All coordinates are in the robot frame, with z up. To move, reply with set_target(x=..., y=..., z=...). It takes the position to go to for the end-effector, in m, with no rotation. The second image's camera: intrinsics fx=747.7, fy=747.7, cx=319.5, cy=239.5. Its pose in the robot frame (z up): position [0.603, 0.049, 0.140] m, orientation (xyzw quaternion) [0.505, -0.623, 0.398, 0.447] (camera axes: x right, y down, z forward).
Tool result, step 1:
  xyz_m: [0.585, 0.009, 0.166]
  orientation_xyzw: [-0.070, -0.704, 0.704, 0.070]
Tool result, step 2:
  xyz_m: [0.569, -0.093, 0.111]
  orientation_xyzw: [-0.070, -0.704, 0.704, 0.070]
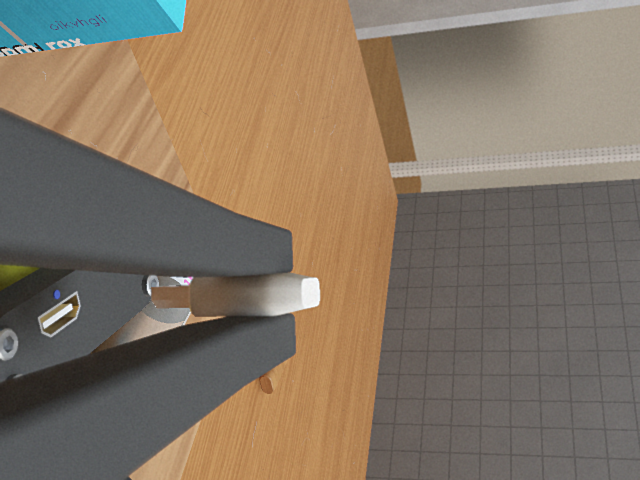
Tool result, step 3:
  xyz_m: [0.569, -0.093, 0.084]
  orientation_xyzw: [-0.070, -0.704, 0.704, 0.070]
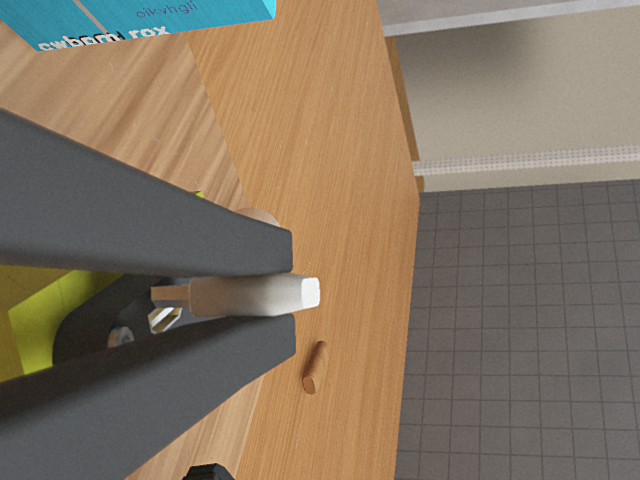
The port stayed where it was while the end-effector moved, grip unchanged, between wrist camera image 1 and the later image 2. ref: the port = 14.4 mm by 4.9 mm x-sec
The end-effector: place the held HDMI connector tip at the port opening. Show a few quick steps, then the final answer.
Now at [0.569, -0.093, 0.084]
Move by [-0.005, -0.003, -0.002]
x: 0.569 - 0.005 = 0.564
y: -0.093 - 0.003 = -0.096
z: 0.084 - 0.002 = 0.082
Final answer: set_target(x=0.564, y=-0.096, z=0.082)
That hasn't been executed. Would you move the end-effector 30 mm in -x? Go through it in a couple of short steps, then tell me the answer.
Now at [0.569, -0.093, 0.084]
Move by [-0.030, 0.000, 0.000]
x: 0.569 - 0.030 = 0.539
y: -0.093 + 0.000 = -0.093
z: 0.084 + 0.000 = 0.084
Final answer: set_target(x=0.539, y=-0.093, z=0.084)
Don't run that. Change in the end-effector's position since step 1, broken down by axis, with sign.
[-0.016, -0.102, -0.082]
